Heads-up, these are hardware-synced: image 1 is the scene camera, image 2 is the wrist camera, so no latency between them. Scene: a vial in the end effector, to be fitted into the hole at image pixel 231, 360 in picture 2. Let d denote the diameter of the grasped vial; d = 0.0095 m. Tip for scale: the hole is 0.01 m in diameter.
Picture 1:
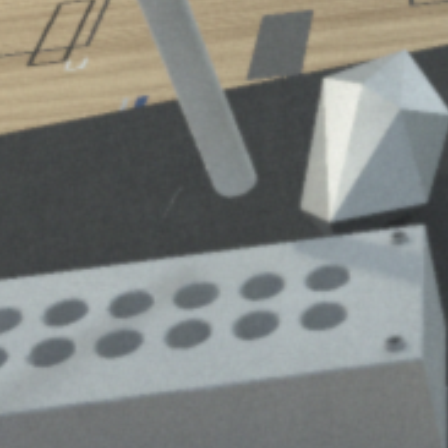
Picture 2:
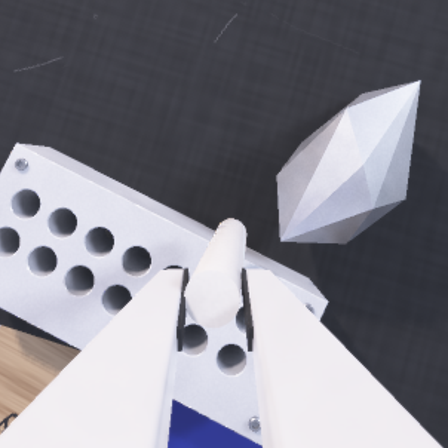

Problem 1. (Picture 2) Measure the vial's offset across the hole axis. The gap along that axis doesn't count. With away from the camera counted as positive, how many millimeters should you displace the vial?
43 mm

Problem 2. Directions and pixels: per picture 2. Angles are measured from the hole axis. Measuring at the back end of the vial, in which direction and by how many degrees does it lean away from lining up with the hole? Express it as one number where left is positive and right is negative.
+5°
